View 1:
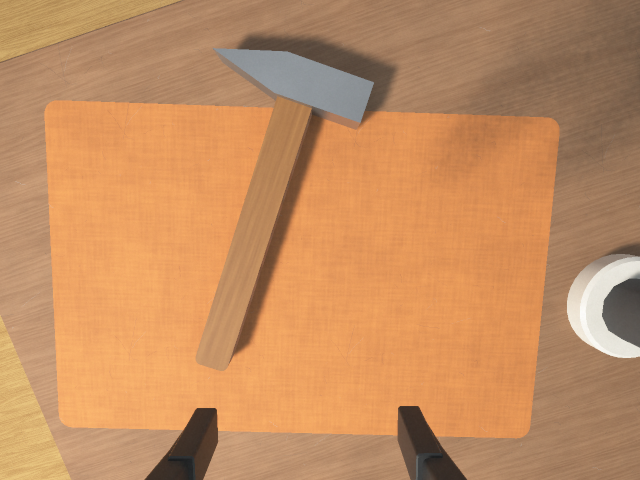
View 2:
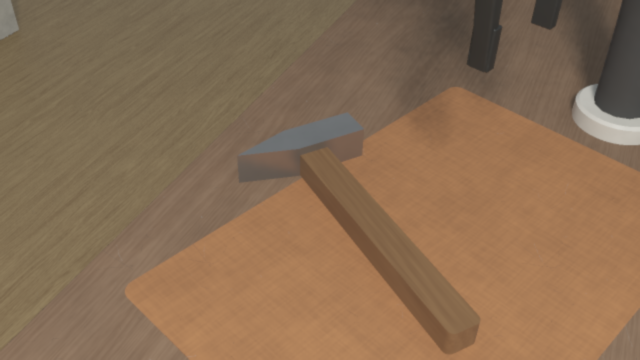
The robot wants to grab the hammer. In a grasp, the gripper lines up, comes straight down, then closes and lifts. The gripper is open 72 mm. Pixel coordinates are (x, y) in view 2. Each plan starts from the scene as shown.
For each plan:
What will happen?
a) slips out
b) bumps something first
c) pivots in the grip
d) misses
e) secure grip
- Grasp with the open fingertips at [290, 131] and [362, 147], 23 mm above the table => c
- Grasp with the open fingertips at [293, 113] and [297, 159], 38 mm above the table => d
